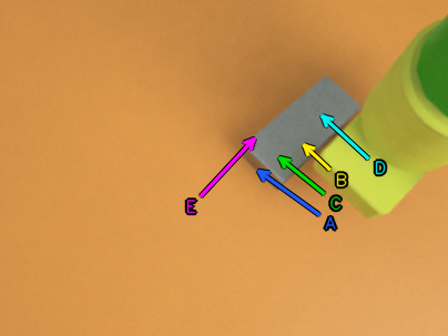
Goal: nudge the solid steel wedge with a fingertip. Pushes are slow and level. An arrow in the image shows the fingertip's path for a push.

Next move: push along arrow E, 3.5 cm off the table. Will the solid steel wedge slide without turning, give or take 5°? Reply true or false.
false
